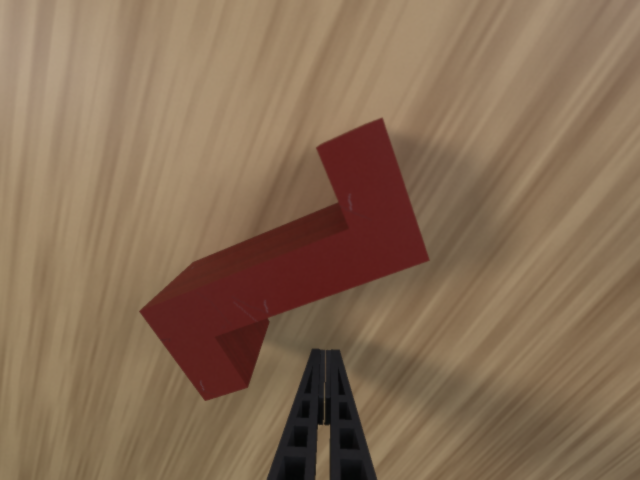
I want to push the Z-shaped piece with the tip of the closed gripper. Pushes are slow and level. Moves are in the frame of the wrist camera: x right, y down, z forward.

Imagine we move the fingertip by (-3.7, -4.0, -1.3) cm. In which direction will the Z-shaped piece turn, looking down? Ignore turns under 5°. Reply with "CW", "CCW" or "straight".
CW

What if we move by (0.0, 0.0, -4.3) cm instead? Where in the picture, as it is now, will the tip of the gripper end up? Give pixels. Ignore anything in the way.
(328, 433)

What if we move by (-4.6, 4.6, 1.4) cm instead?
(225, 450)

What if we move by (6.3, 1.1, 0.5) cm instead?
(473, 383)
